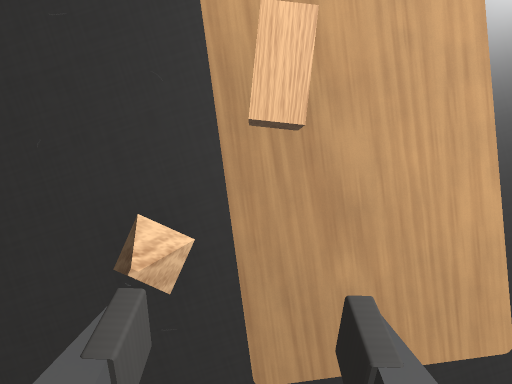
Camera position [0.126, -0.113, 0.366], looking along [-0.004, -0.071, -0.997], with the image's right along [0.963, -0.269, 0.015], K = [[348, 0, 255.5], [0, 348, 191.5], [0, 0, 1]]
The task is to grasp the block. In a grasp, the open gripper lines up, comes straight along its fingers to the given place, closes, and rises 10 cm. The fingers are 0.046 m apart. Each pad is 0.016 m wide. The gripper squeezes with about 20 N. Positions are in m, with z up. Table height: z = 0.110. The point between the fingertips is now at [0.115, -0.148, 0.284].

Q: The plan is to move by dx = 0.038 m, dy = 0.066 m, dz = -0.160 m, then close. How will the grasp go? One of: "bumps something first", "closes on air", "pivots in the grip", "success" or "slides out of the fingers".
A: success

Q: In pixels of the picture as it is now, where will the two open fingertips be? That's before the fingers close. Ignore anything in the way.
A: [241, 112] and [308, 114]

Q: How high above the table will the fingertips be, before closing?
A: 0.014 m

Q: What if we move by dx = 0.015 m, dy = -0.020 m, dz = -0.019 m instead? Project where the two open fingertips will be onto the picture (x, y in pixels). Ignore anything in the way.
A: [236, 340] and [388, 345]

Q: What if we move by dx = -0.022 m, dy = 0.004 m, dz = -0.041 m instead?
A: [121, 274] and [249, 279]
